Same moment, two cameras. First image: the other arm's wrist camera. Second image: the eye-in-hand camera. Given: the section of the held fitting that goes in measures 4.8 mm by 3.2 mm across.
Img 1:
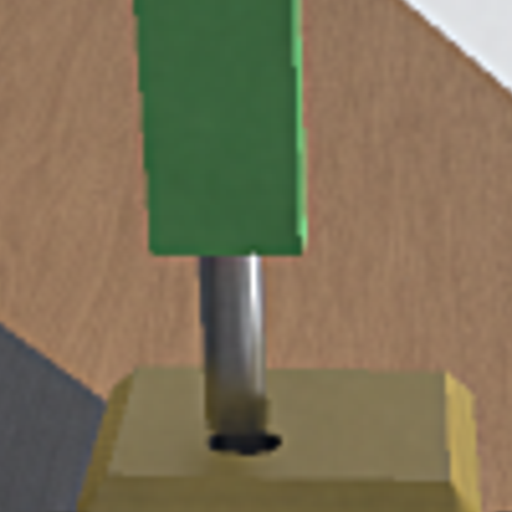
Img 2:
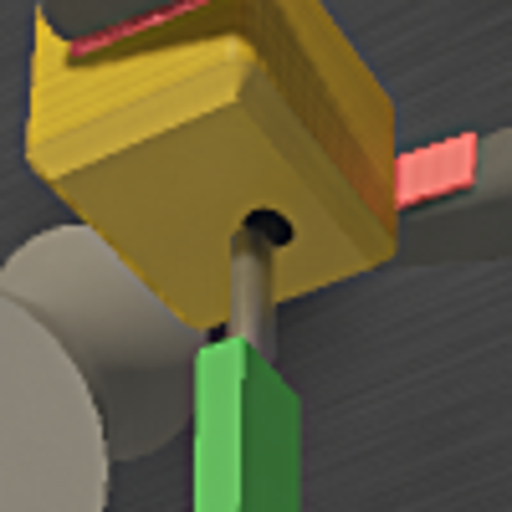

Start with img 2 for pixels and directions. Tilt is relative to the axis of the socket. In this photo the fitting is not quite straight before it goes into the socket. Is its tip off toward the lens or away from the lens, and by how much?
Toward the lens, 2°
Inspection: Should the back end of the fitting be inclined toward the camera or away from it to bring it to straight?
The back end should be inclined 2° toward the camera.
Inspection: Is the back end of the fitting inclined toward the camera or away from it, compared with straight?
The back end is inclined 2° away from the camera.
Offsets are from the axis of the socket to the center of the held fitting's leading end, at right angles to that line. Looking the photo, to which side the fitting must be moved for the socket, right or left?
Right
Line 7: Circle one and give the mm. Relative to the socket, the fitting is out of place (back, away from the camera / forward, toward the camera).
Back, away from the camera, 1.6 mm
